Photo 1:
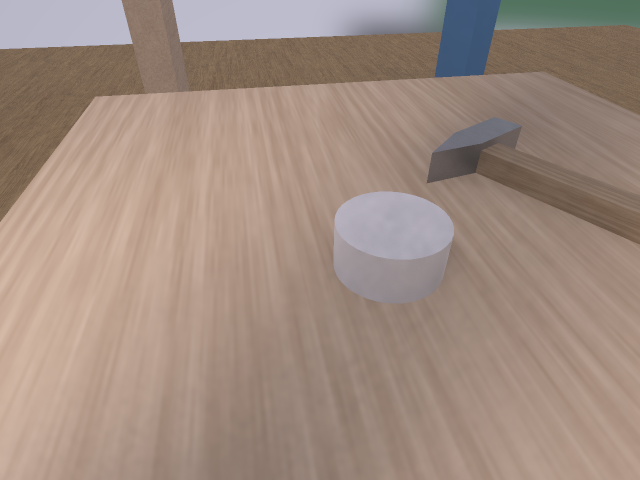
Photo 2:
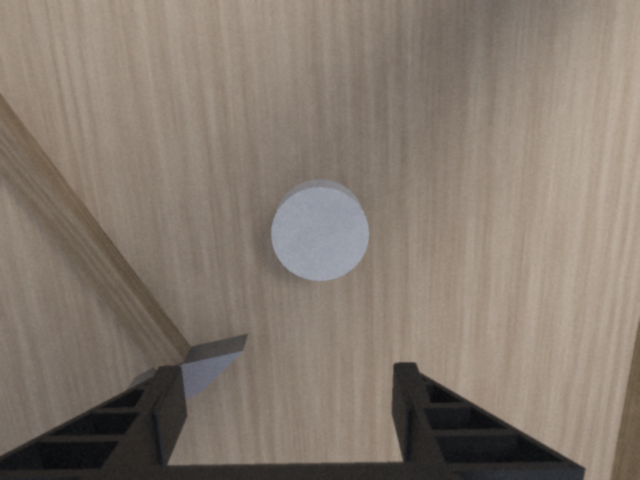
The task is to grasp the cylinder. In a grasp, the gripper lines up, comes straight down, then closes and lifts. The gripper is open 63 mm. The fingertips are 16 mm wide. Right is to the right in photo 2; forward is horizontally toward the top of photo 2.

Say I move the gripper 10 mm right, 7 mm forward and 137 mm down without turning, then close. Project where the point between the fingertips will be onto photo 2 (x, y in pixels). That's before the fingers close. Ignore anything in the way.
(319, 238)

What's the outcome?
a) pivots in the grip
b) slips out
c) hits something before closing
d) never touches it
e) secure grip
e

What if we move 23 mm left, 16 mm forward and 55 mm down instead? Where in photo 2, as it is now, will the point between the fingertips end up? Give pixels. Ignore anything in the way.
(239, 274)

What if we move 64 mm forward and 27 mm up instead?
(273, 201)

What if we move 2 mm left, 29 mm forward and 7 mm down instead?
(279, 292)

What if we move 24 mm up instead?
(282, 449)

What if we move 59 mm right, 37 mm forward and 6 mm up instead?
(505, 284)

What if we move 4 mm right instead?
(302, 389)

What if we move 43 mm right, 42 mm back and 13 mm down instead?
(411, 467)

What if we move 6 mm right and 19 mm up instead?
(308, 434)
